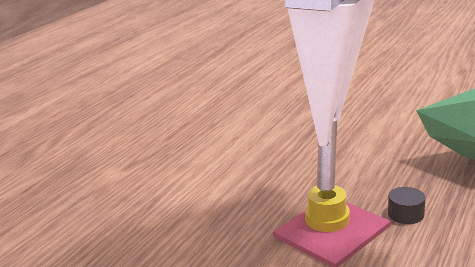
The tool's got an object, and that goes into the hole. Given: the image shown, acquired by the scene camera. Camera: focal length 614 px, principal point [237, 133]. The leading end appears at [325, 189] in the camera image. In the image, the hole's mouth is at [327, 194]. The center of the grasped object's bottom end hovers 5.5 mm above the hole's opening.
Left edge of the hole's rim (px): [317, 194]
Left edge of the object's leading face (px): [319, 188]
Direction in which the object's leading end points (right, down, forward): [0.02, 0.95, 0.31]
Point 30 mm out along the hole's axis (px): [326, 151]
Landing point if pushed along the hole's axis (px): [325, 196]
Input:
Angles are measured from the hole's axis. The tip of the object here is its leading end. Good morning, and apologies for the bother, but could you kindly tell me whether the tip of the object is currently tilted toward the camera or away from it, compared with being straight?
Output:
Toward
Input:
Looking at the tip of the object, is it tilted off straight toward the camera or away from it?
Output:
Toward
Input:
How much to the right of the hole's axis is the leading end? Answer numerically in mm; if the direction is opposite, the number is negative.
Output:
-1
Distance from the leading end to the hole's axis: 3 mm
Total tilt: 8.8°
